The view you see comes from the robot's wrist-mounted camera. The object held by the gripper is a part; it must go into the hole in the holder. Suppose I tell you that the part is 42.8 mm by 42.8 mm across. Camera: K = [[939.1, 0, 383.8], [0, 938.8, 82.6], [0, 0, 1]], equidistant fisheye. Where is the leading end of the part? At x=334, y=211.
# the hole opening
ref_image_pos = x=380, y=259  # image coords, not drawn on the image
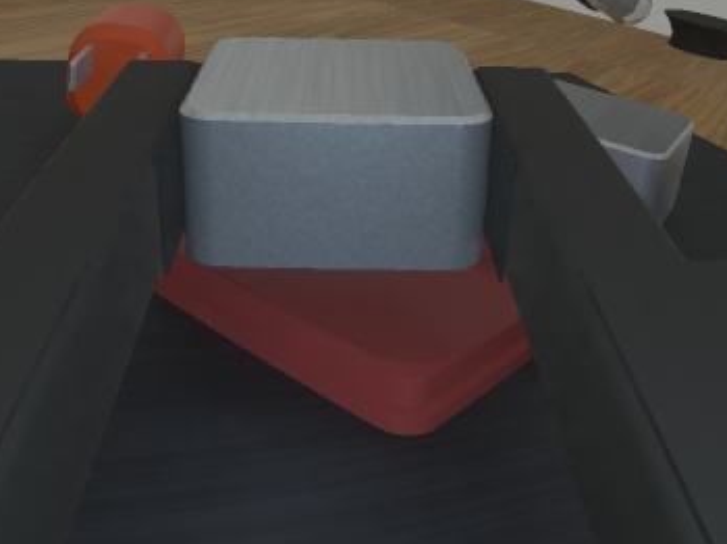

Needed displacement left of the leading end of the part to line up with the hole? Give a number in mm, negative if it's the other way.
-8.7
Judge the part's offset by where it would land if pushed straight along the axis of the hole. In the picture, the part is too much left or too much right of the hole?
Too much left
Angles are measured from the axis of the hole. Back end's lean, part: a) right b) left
b
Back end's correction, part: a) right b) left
a
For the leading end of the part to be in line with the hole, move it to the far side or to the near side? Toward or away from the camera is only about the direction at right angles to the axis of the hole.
Far side
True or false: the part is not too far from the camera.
True
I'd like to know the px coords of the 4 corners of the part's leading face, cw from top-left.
x=222, y=161, x=448, y=165, x=479, y=272, x=188, y=267
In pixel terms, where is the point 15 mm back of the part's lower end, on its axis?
x=335, y=122
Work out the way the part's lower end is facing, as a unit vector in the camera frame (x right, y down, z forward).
[-0.03, 0.96, 0.29]
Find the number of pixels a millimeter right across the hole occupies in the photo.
6.0
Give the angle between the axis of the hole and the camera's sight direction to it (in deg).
64
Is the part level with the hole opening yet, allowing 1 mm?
No
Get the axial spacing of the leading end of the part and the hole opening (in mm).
9.3
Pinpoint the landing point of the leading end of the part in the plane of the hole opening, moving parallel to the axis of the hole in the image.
x=326, y=262
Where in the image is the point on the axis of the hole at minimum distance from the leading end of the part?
x=389, y=209
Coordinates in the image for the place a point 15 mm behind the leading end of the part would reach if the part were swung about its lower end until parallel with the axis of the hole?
x=347, y=122
